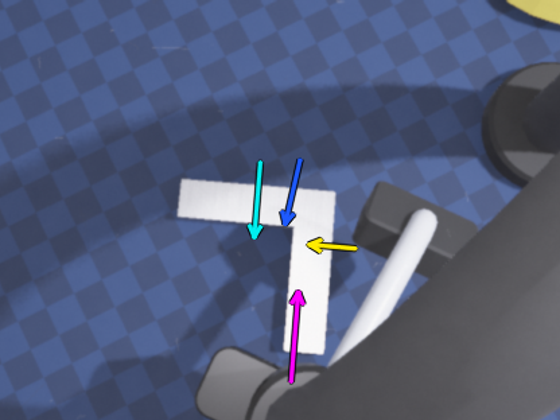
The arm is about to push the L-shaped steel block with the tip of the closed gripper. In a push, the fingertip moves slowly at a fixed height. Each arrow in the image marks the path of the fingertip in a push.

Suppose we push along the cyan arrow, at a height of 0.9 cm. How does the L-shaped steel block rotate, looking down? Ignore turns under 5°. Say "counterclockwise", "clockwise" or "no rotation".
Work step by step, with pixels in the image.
The push goes from (260, 162) to (254, 236).
In the image, it goes mostly down.
The center of mass is at (279, 242).
The push's line passes left of the center of mass.
Pushing down, left of the center of mass, turns it counterclockwise.
Answer: counterclockwise
